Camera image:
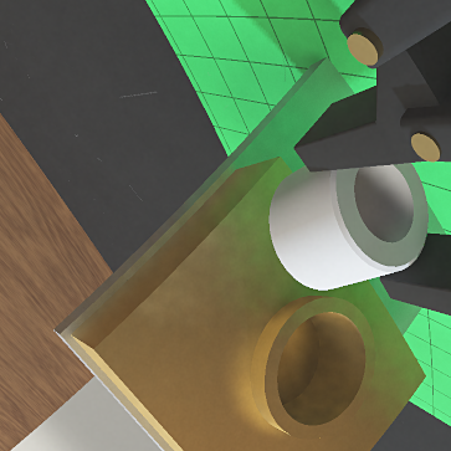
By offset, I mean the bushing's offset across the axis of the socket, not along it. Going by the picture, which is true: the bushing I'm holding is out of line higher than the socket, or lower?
higher
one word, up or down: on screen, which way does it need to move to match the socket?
down
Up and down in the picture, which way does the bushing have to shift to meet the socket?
Down
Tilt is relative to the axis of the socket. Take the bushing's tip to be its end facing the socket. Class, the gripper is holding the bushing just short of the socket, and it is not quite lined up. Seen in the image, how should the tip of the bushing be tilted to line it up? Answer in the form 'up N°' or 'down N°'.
up 11.1°
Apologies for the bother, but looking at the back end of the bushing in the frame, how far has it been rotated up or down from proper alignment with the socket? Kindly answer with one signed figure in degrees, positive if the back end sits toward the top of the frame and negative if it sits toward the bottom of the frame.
+11.1°
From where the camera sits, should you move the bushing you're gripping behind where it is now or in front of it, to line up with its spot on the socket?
Behind
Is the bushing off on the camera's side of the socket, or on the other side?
the camera's side
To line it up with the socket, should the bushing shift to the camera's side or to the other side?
the other side
